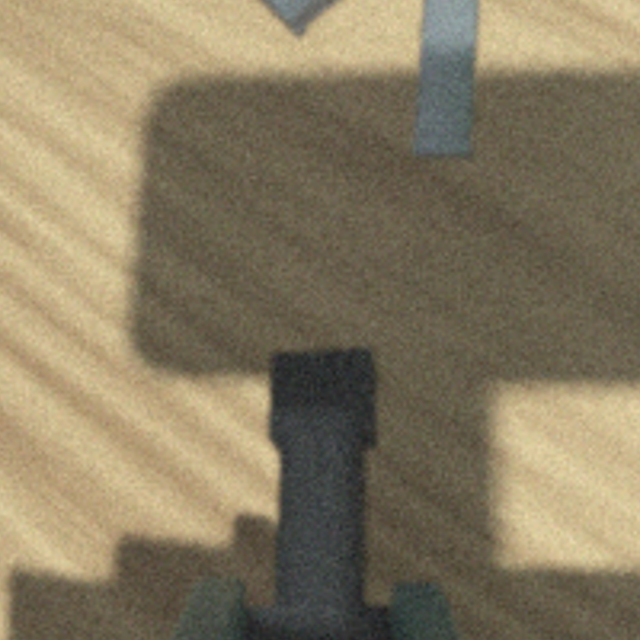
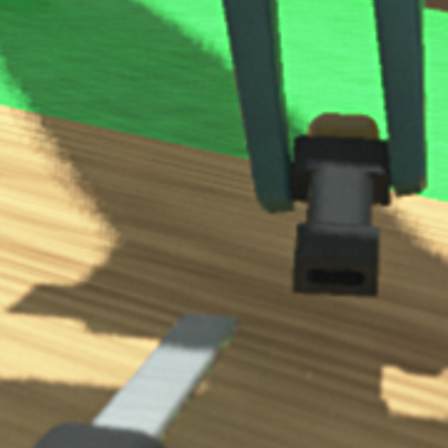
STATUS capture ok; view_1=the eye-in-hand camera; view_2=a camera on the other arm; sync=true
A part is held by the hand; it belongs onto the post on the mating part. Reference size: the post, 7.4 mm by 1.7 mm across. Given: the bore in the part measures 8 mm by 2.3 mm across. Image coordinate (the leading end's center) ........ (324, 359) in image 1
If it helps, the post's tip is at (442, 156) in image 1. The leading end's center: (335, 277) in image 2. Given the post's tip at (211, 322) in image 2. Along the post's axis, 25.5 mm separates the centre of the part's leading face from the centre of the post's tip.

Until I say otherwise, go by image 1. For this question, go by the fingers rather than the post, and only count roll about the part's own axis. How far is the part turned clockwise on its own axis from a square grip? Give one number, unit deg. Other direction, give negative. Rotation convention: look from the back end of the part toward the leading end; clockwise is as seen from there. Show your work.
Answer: Across its leading end, its midline runs from (275, 362) to (375, 356)
Square in the fingers, that would run from (274, 358) to (375, 360)
So it's rolled about 11° counterclockwise
Answer: -11
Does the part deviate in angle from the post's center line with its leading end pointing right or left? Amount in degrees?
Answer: left, 5°
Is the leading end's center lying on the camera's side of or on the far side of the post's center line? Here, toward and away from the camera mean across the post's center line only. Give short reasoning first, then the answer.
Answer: Image 1: leading end at (324, 359), post at (442, 156)
Image 2: leading end at (335, 277), post at (211, 322)
Let g be the gap along the axis, d the offset away from image 1's camera, and s the offset to the right in image 1
s ≈ -11.6 mm
In image 1 it looks 23.8 mm out along the axis: 0.92 g + 0.4 d + 0.02 s = 23.8
In image 2 it looks 14.9 mm out along the axis: 0.34 g - 0.69 d - 0.64 s = 14.9
Solving: g = 25.4 mm, d = 1.7 mm
Answer: far side
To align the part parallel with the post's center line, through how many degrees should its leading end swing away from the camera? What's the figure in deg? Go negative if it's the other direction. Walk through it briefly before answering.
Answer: If it were straight, the part would be seen about 79° from end-on
It's seen about 65° from end-on
Its back end leans 79 - 65 = 14° towards the camera, so its leading end points away from the camera
Answer: -14
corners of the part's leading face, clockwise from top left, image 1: (270, 351), (371, 345), (378, 367), (281, 372)
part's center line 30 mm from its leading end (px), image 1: (319, 620)
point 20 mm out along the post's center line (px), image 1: (430, 318)
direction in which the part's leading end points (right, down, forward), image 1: [0.01, -0.86, 0.52]
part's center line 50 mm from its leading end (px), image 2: (344, 132)
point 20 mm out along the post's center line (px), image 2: (242, 281)
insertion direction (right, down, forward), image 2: [-0.16, 0.32, -0.93]
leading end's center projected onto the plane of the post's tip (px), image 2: (306, 329)
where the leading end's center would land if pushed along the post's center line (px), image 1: (346, 153)
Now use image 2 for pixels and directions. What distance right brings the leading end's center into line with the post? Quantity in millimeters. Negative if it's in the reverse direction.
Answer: -11.7
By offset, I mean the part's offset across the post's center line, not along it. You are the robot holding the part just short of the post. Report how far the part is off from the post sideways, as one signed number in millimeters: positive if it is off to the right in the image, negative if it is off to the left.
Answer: +11.7 mm
